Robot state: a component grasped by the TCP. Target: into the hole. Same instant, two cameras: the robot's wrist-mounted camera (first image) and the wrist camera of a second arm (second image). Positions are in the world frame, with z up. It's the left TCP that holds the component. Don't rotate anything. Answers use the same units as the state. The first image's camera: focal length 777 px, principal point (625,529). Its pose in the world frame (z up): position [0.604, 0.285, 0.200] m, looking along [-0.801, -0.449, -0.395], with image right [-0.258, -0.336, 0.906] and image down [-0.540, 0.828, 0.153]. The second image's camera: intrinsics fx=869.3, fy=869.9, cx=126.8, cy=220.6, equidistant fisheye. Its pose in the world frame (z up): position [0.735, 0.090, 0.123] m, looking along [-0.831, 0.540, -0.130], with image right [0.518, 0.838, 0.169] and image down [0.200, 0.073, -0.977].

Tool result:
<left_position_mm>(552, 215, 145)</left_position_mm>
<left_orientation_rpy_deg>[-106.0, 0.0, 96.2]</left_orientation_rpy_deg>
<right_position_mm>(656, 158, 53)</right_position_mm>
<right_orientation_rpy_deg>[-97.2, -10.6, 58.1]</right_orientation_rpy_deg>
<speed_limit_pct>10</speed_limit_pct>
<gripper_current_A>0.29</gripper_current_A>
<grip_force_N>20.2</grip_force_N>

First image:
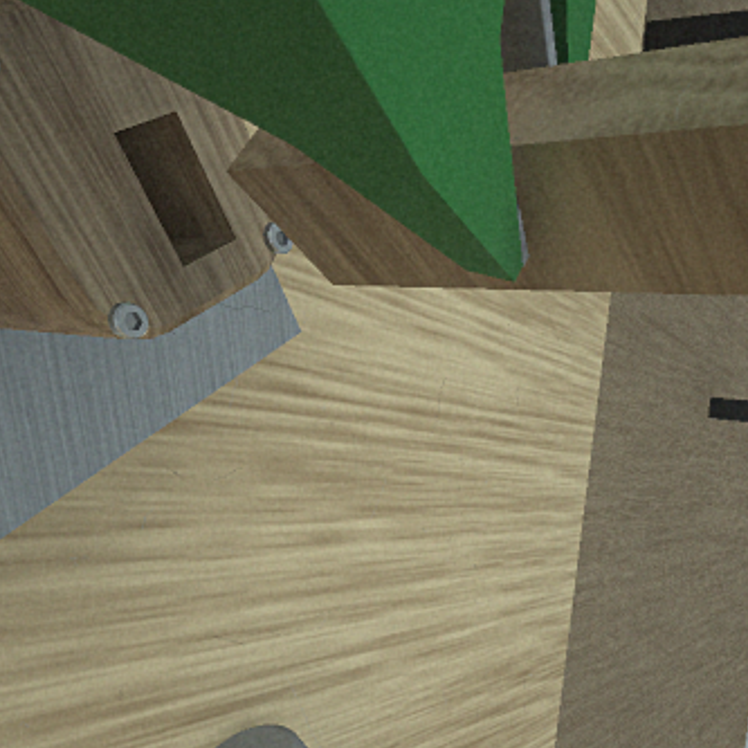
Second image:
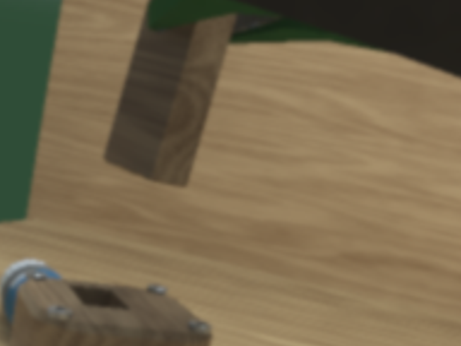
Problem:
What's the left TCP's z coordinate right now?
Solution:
145 mm
